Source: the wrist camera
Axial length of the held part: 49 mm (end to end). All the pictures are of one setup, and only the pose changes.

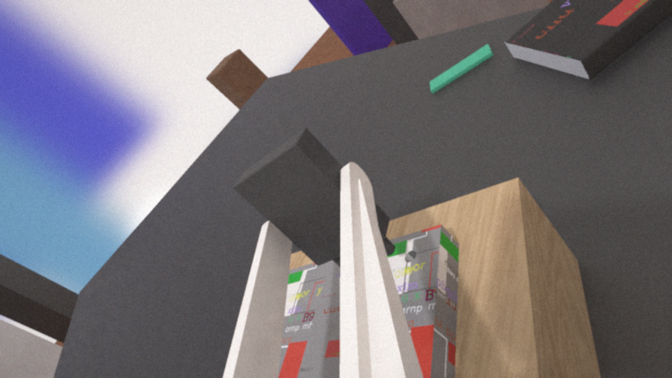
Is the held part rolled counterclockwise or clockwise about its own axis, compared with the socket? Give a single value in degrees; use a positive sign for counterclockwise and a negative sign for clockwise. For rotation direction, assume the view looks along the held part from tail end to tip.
4.1
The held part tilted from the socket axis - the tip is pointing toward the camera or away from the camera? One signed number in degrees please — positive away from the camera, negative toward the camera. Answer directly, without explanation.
-6.3
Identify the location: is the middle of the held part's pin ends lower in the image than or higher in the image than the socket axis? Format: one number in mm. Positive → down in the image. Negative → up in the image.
4
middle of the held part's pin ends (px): (369, 259)

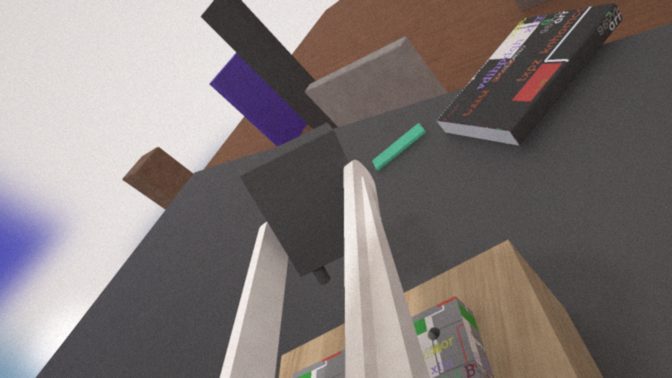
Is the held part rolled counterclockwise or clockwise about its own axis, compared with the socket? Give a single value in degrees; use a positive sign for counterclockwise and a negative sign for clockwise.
17.3
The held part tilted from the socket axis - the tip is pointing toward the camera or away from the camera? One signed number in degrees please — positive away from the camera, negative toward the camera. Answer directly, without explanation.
3.2
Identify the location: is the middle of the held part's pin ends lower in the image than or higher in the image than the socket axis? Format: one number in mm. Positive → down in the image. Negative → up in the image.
-7
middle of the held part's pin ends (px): (349, 269)

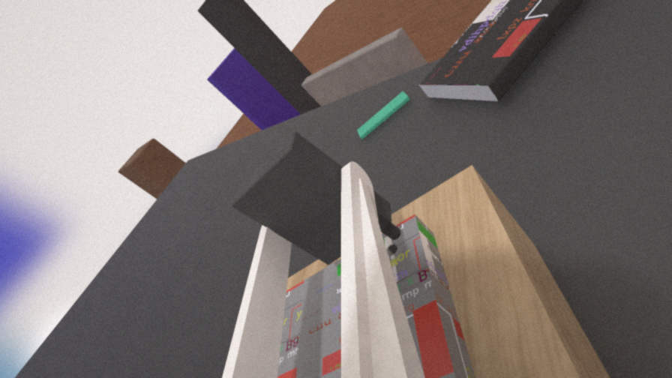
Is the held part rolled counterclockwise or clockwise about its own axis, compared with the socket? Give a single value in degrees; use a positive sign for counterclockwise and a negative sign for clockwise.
-5.3
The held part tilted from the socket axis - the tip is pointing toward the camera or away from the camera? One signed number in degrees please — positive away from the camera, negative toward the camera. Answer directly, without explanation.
-2.6
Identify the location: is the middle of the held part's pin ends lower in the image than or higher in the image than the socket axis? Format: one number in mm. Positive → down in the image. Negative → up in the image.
-5
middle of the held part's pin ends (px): (376, 247)
